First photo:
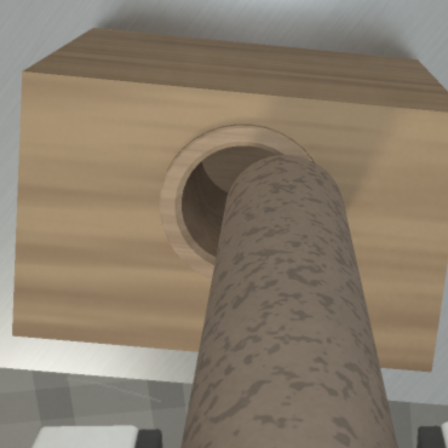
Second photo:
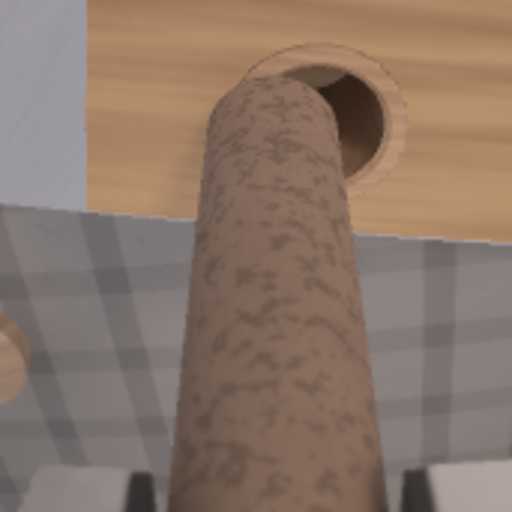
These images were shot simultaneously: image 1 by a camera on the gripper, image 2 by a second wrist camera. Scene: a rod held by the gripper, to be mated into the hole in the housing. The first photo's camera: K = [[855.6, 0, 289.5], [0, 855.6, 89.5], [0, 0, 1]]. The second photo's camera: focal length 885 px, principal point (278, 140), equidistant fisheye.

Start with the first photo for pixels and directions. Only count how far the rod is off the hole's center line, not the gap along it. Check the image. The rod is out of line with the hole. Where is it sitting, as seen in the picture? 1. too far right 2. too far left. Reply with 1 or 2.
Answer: 1
